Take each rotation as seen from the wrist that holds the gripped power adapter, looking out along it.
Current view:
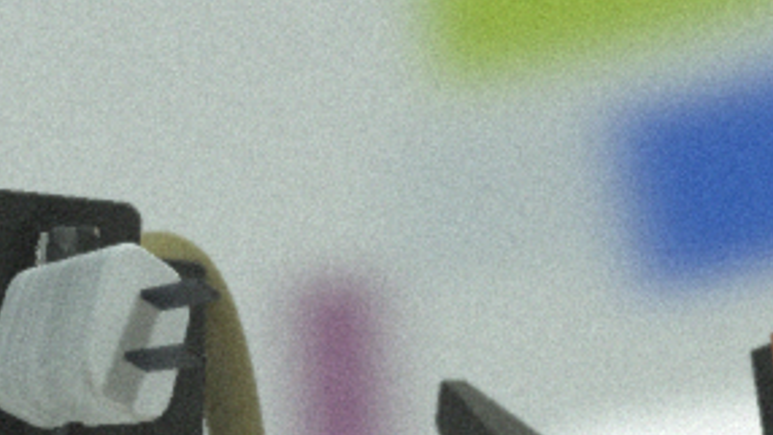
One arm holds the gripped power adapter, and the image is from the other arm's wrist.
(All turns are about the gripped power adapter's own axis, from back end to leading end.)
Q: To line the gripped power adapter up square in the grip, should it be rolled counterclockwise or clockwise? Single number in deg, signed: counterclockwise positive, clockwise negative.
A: -14
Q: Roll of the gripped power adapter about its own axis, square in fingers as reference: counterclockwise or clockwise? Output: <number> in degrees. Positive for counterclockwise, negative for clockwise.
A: +14
